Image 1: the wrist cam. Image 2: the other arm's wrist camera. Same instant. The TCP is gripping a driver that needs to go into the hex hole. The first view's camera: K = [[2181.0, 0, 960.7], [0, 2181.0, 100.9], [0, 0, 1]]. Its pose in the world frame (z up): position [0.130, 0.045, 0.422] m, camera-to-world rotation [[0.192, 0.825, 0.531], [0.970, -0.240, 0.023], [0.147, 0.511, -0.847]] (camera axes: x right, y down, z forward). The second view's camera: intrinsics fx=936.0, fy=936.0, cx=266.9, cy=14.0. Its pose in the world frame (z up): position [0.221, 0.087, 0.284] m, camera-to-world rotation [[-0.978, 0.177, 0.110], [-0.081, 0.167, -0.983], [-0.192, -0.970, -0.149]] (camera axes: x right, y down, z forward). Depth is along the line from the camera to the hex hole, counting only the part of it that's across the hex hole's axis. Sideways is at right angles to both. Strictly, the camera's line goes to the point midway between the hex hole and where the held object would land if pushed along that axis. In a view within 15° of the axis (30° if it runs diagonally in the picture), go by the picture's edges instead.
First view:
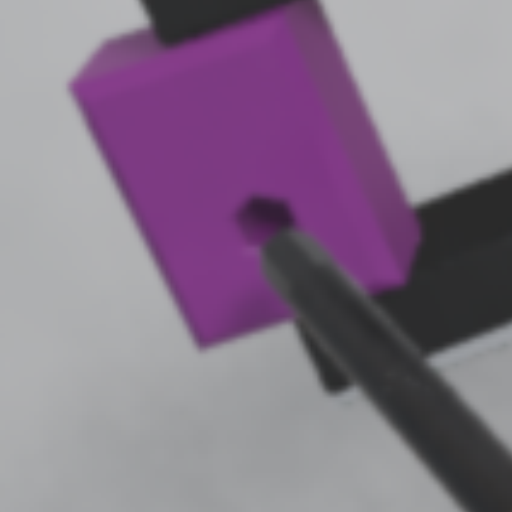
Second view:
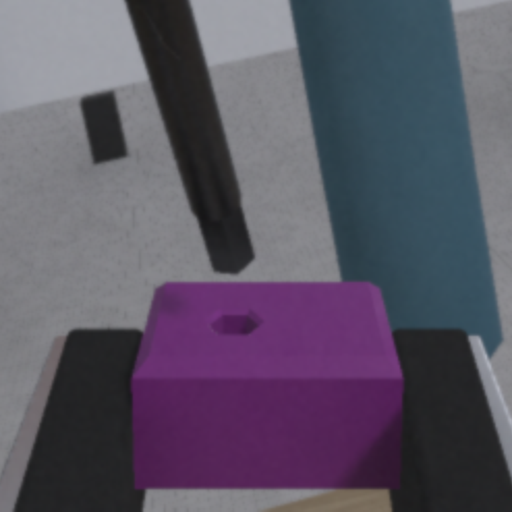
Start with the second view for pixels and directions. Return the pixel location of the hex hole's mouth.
[233, 321]

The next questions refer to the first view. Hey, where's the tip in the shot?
[286, 254]

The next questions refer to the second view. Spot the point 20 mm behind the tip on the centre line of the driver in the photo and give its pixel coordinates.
[197, 137]

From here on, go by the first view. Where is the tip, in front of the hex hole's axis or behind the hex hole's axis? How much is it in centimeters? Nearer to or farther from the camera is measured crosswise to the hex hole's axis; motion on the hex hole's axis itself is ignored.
0.3 cm in front

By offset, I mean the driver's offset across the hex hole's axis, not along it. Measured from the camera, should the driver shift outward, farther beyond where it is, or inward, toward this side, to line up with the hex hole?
Outward

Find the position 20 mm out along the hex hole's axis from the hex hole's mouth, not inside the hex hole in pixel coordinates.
[224, 310]

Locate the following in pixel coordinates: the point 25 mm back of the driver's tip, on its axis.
[377, 357]

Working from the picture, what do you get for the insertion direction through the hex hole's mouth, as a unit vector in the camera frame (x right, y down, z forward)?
[-0.11, -0.34, 0.93]

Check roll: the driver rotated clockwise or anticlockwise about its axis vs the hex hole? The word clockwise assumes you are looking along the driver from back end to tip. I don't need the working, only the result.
Clockwise

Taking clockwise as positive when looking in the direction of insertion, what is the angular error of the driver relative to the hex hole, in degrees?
17°

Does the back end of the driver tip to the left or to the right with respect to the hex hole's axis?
Right

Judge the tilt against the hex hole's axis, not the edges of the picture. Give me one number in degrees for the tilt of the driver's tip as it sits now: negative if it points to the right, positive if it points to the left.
+25°

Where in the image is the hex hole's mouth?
[265, 225]

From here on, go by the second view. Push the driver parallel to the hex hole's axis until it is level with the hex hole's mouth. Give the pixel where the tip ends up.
[232, 338]

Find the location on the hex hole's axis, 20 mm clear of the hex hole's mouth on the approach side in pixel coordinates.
[233, 168]

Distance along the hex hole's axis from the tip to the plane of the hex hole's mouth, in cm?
1.0 cm

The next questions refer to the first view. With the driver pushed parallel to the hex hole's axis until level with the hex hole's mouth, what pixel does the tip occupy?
[304, 212]

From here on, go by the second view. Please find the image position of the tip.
[232, 257]

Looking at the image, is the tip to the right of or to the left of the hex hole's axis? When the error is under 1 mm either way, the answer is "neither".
neither
